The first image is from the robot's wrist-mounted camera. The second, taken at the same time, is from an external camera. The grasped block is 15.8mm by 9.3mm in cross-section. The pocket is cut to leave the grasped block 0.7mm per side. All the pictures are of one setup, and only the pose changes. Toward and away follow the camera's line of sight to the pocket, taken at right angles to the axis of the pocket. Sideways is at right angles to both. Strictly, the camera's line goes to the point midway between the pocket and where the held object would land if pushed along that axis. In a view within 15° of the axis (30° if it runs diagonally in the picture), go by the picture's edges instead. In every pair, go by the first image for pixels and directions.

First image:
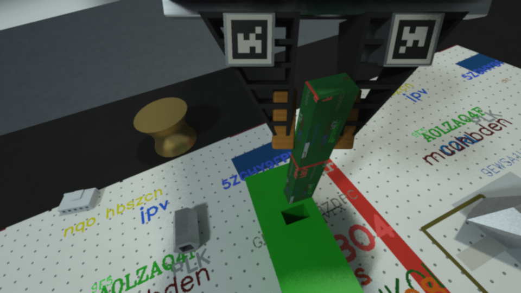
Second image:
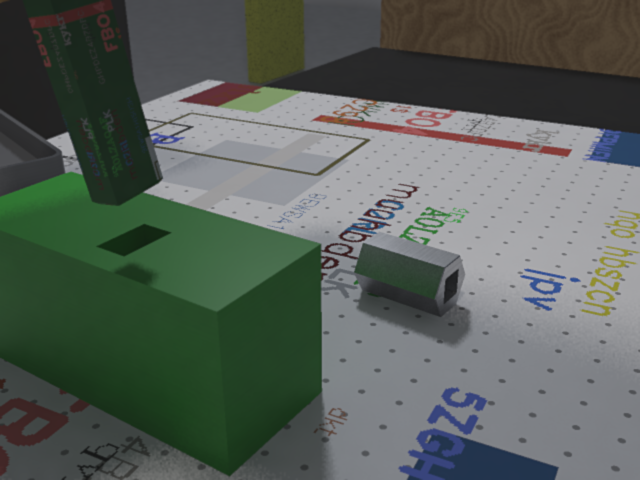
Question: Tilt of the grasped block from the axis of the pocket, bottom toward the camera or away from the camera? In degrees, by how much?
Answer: away, 6.4°

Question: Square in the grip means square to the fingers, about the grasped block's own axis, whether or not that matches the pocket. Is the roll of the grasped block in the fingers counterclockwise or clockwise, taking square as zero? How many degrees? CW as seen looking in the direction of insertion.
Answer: counterclockwise, 18.5°

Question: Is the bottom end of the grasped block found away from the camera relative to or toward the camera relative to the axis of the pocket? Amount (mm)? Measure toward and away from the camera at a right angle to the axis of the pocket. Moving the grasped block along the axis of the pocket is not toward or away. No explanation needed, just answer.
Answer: away, 6 mm

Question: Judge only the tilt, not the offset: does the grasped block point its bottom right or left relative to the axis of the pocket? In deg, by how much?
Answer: left, 8.2°

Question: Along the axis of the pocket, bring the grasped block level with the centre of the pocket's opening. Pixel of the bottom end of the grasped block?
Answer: (297, 206)

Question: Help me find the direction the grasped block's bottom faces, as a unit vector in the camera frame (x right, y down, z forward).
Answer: [0.00, 0.57, 0.82]

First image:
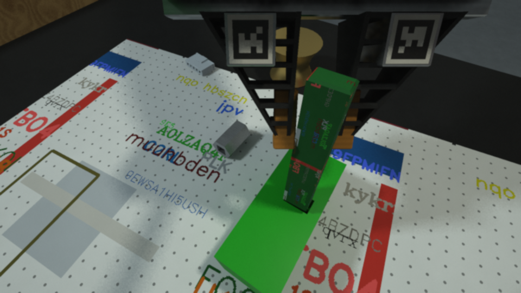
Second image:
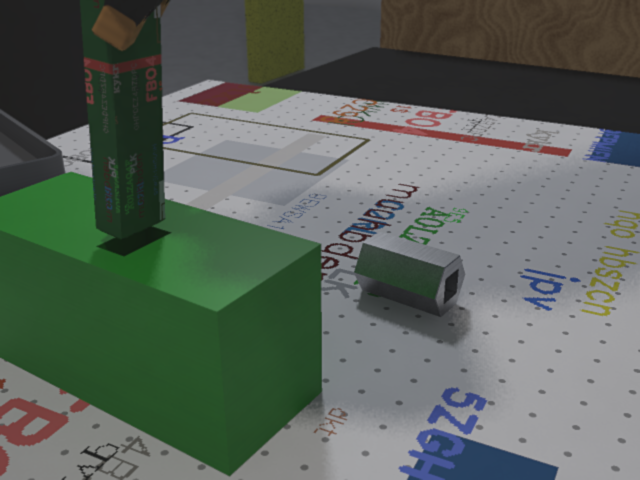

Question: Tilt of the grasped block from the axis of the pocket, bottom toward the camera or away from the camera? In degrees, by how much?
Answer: toward, 4.5°

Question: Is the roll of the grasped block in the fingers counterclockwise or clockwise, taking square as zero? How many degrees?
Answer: clockwise, 31.9°

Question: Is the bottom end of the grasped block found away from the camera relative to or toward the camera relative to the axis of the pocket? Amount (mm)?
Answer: toward, 1 mm

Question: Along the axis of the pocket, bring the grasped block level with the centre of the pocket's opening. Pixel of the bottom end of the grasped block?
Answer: (296, 201)

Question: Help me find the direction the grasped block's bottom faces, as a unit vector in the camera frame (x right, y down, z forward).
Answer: [-0.01, 0.63, 0.78]

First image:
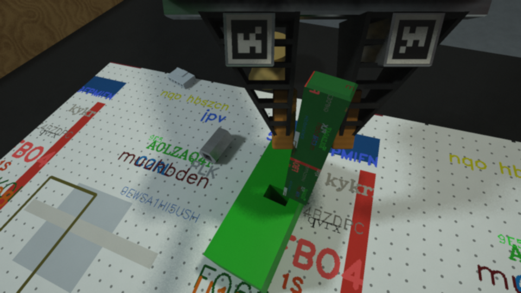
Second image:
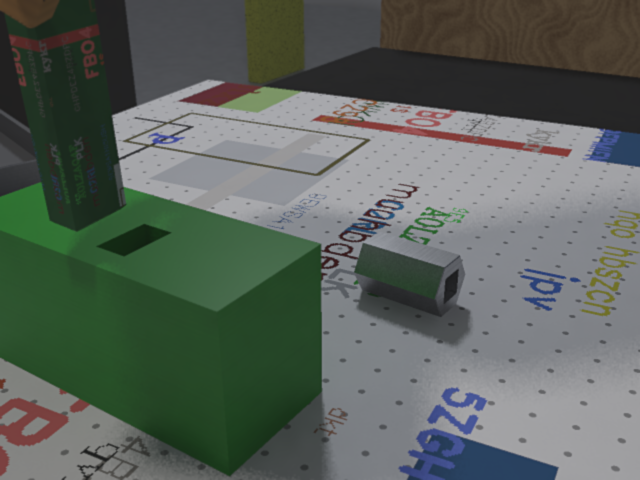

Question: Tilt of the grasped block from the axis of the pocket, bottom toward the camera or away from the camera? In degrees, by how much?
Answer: toward, 0.8°

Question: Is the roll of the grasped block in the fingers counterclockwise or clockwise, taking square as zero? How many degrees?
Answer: clockwise, 27.6°

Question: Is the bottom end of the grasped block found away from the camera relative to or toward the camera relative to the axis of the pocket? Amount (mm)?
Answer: toward, 4 mm

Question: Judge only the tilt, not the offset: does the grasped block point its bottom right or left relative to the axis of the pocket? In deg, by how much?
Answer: left, 4.5°

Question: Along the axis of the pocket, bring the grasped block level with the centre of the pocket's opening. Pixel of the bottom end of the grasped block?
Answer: (295, 201)

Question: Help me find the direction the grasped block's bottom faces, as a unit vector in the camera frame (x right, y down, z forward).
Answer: [0.00, 0.57, 0.82]

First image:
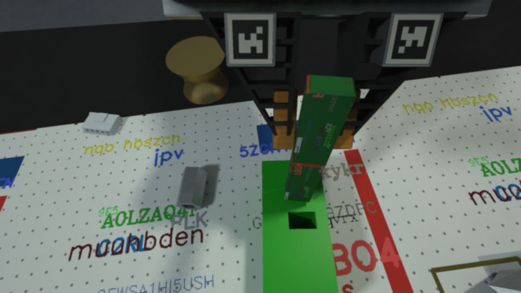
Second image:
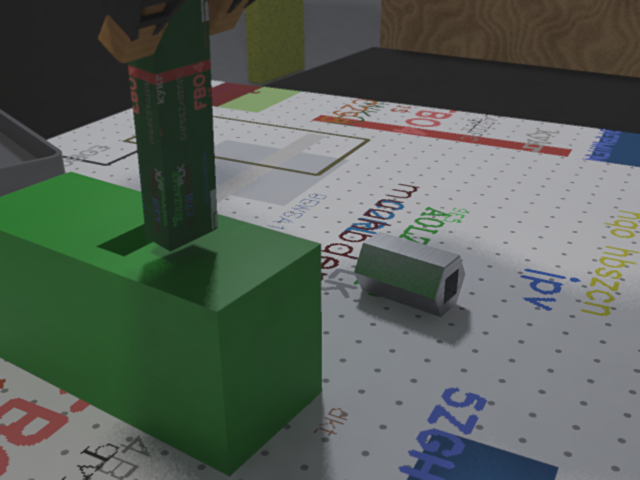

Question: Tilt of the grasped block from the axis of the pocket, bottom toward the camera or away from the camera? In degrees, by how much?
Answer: toward, 5.6°

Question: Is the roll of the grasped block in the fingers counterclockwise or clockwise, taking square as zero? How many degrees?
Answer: clockwise, 6.5°

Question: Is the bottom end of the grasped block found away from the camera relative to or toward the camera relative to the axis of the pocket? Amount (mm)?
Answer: away, 13 mm

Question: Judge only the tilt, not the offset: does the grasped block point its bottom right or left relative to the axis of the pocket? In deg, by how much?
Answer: left, 1.1°

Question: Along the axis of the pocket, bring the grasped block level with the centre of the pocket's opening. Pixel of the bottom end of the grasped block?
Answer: (296, 196)

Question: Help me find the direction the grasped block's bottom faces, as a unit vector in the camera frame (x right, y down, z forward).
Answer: [0.00, 0.57, 0.82]

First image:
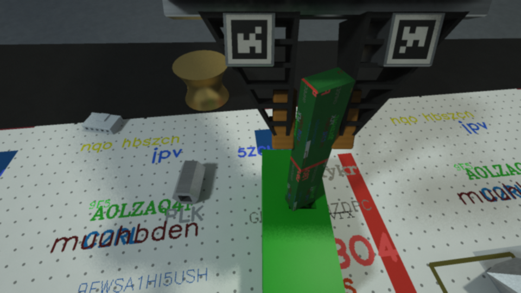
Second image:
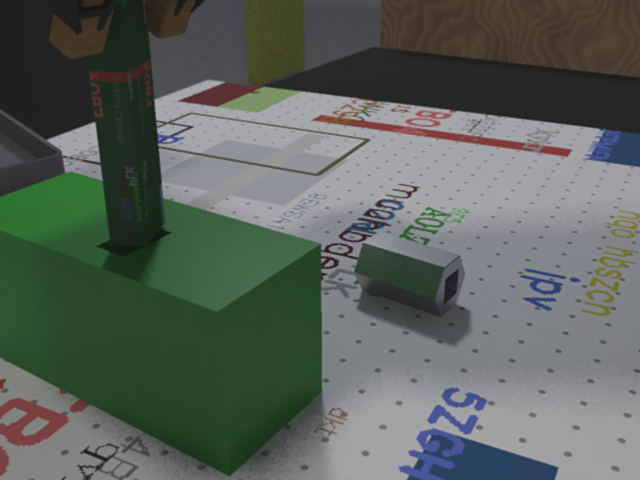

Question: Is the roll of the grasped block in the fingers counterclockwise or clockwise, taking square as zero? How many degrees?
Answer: counterclockwise, 25.8°

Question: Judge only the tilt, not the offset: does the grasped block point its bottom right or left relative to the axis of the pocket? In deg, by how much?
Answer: right, 1.1°

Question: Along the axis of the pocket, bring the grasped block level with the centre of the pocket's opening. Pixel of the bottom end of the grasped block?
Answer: (299, 201)

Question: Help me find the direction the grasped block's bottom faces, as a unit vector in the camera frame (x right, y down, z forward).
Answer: [0.02, 0.64, 0.77]

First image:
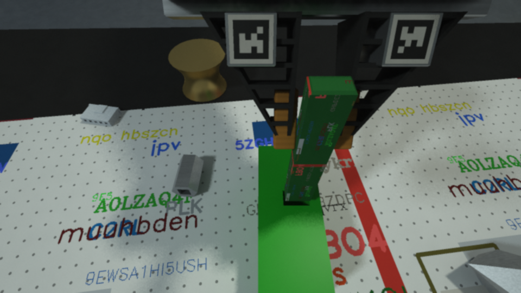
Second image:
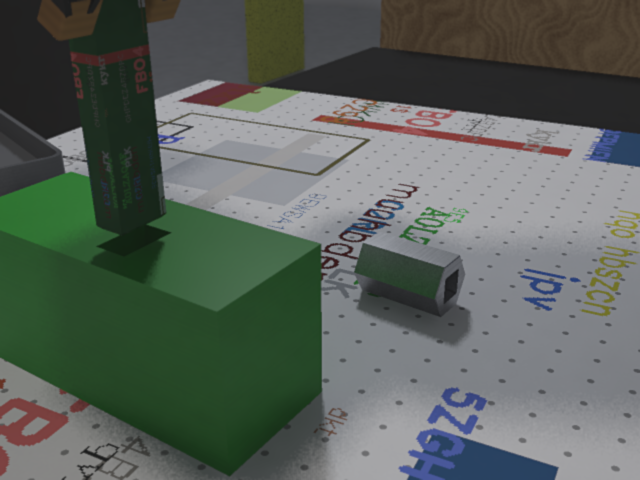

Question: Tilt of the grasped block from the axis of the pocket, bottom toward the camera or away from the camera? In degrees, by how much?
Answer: 0.0°

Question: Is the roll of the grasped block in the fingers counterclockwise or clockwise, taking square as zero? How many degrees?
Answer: 0.0°

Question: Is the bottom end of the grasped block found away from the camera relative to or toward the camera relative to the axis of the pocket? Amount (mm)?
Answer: 0 mm

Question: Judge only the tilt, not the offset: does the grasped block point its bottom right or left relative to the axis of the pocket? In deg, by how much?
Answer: 0.0°

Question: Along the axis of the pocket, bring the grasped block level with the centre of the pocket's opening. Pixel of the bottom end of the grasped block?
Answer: (295, 197)

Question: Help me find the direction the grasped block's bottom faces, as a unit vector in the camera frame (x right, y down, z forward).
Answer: [0.00, 0.57, 0.82]
